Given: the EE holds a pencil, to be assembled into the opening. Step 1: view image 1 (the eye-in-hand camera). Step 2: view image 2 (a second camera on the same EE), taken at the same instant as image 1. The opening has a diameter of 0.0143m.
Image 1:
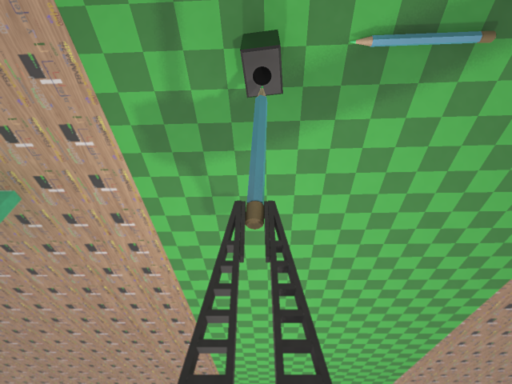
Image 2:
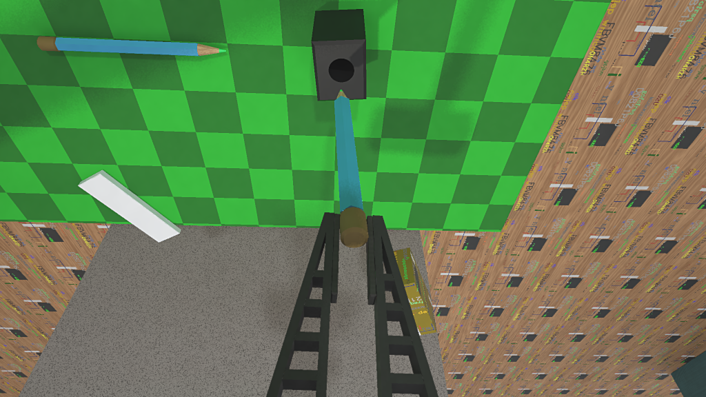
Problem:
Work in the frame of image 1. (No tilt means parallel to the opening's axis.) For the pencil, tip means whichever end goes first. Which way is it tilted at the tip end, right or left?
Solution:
right
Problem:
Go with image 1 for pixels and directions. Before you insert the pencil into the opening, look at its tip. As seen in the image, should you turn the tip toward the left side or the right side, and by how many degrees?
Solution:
The left side, 2 degrees
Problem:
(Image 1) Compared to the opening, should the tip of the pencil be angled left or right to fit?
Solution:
Left.
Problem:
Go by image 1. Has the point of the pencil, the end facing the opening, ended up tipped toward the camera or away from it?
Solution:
Toward the camera
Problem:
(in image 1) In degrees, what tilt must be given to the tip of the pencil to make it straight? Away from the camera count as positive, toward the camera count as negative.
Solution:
+8°
